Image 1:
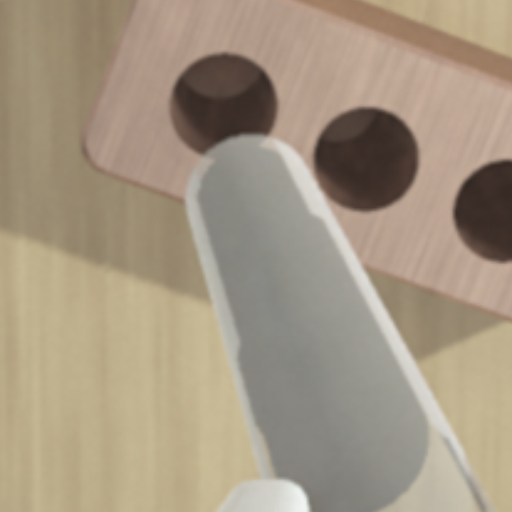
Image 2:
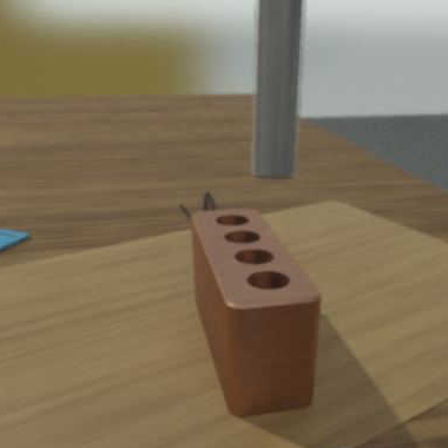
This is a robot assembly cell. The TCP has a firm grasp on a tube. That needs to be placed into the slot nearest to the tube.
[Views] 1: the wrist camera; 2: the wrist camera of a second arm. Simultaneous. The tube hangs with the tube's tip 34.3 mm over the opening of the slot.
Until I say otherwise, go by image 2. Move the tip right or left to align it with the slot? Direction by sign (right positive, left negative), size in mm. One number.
-1.0
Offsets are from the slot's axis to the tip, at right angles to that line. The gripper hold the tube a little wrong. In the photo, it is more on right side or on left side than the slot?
Right side
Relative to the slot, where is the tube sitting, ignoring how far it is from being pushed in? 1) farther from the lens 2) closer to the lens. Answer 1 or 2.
1
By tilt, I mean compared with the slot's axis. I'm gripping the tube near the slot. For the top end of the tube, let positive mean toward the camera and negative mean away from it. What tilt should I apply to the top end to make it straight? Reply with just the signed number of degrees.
8
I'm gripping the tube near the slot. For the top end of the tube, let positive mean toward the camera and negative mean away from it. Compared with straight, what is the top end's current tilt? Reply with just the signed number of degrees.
-8
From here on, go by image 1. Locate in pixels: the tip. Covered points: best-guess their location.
(248, 192)
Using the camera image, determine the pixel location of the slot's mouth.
(223, 106)
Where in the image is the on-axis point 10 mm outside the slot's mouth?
(225, 122)
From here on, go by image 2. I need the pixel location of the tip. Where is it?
(273, 177)
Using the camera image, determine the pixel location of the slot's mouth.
(268, 280)
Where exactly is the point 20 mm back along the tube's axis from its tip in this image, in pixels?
(276, 108)
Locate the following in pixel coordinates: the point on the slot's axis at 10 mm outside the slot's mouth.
(269, 252)
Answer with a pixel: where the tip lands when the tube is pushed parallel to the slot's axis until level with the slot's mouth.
(271, 275)
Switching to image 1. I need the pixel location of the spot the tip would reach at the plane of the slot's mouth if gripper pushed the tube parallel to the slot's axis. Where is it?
(239, 126)
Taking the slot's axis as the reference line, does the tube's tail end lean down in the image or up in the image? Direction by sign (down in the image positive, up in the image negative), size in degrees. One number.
6
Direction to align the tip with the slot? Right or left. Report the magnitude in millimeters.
2.2 mm left
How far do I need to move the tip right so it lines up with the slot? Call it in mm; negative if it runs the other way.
-2.2
